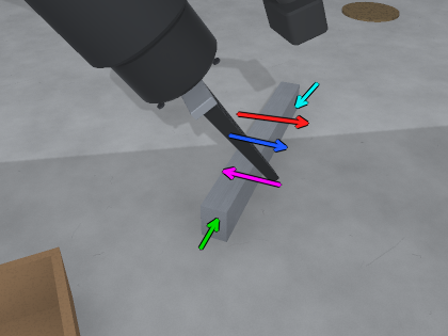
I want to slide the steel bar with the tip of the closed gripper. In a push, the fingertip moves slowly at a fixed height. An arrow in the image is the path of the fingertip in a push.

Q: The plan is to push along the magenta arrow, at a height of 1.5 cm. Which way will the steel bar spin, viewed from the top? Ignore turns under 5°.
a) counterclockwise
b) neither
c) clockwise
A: c
